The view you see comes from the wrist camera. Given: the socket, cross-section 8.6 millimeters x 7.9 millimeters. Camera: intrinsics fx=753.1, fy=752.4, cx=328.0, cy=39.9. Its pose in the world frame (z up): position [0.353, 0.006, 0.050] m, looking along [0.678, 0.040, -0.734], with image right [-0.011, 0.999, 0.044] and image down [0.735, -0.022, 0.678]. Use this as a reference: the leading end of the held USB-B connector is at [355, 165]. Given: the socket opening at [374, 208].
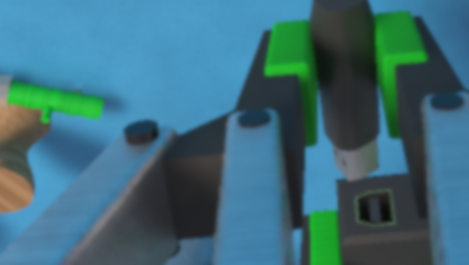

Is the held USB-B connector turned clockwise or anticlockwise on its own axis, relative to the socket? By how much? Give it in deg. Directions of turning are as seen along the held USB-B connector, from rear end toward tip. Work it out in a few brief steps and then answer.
Across its tip, its midline runs from [341, 173] to [368, 157]
Matched to the socket, that would run from [338, 166] to [371, 163]
So it's rolled about 30° anticlockwise
=> Anticlockwise, 30°
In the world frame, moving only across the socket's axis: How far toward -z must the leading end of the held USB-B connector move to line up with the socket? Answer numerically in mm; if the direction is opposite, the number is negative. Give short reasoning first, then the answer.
Move to the right ≈ 3.6 mm, along [-0.09, 1.00, 0.01]
Move away from the viewer ≈ -1.3 mm, along [-0.02, 0.01, -1.00]
z: 3.6 × 0.01 + -1.3 × -1.0 = 1.3 mm
=> -1.3
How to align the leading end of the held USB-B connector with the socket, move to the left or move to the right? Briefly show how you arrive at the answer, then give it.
Tip at [355, 165], socket at [374, 208]
Gap along the axis ≈ 15.5 mm
Pushed straight in, it lands at [358, 204]
Its miss has a component of 15.4 px to the left
Scale that way ≈ 4.28 px/mm
Offset = 15.4 / 4.28 = 3.6 mm
=> Right
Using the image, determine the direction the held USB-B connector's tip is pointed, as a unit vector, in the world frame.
[1.00, 0.09, -0.02]
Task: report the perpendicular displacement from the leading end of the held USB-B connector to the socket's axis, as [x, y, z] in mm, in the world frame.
[-0.3, 3.6, 1.3]
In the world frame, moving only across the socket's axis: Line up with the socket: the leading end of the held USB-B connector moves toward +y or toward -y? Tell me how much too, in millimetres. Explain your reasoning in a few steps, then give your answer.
Move to the right ≈ 3.6 mm, along [-0.09, 1.00, 0.01]
Move away from the viewer ≈ -1.3 mm, along [-0.02, 0.01, -1.00]
y: 3.6 × 1.0 + -1.3 × 0.01 = 3.6 mm
=> +y, 3.6 mm
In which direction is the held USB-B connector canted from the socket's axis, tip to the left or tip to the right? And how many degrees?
0°
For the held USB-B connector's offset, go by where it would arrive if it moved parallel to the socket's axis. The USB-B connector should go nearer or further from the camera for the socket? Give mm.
Nearer, 1.3 mm.
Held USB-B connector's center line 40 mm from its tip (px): [343, 34]
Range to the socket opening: 18.0 cm
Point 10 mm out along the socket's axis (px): [373, 183]
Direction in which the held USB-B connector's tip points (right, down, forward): [0.08, 0.72, 0.69]
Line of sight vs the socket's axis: 33°
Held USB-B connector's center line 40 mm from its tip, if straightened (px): [343, 34]
